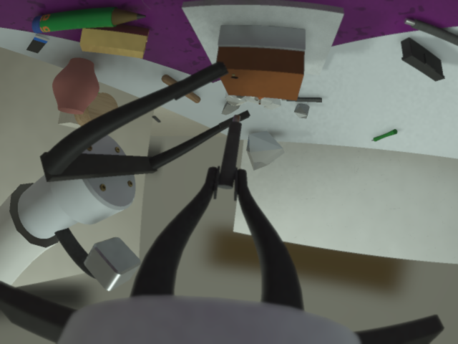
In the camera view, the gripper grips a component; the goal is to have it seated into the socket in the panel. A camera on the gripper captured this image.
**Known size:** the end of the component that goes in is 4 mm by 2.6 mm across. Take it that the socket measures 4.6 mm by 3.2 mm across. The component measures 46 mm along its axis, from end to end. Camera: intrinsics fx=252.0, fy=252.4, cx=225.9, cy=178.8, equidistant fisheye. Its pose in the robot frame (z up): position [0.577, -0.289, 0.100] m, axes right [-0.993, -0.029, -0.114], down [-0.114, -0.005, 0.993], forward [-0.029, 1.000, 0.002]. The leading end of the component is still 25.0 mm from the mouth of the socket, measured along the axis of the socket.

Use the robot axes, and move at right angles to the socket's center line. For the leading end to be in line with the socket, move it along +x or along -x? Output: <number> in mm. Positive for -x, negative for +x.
-4.1
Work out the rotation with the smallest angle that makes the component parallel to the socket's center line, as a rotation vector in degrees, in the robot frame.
[-24, -4, 0]
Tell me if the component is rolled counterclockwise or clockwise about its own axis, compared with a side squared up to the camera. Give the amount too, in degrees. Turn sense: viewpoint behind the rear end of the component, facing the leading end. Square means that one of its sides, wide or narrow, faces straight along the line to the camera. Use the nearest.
Hard to tell from this view: somewhere between 37° clockwise and 32° counterclockwise. A closer look or another angle would help.
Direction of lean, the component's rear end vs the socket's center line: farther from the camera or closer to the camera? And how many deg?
closer, 24°
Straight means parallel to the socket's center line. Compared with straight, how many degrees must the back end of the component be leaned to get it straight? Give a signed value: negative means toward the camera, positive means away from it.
+24°
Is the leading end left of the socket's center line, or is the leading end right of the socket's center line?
right
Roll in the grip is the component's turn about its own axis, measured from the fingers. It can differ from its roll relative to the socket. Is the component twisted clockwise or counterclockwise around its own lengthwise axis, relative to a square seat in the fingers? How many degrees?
Can't tell exactly from this view: somewhere between 44° clockwise and 25° counterclockwise. A closer look or another angle would help.
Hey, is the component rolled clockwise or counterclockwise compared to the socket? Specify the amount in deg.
Unclear from this view: probably between 50° clockwise and 19° counterclockwise. A closer look or another angle would help.
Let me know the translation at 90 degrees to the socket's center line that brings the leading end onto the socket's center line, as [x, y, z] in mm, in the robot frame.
[4.1, 0.9, 0.0]
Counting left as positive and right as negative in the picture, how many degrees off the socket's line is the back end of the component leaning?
3°
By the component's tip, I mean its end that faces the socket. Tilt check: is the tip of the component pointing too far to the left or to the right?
right
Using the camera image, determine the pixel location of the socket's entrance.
(234, 77)
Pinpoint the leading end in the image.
(237, 116)
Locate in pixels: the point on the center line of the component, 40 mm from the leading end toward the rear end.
(226, 176)
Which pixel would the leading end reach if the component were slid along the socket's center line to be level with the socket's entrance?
(241, 77)
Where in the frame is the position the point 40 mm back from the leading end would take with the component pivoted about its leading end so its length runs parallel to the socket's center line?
(229, 183)
